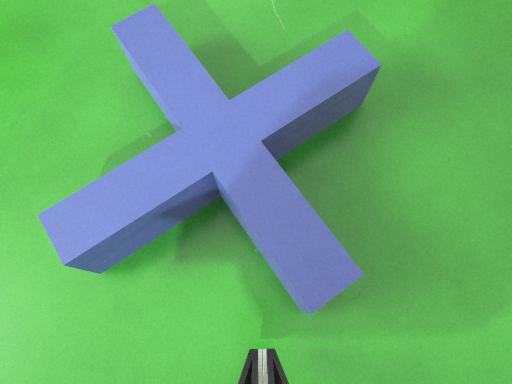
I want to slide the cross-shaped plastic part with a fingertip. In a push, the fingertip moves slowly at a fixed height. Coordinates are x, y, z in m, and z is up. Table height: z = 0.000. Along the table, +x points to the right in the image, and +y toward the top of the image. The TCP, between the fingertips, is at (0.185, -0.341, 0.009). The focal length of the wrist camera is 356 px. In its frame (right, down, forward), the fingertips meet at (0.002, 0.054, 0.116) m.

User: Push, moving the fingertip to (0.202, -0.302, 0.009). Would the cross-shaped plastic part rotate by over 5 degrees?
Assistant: Yes
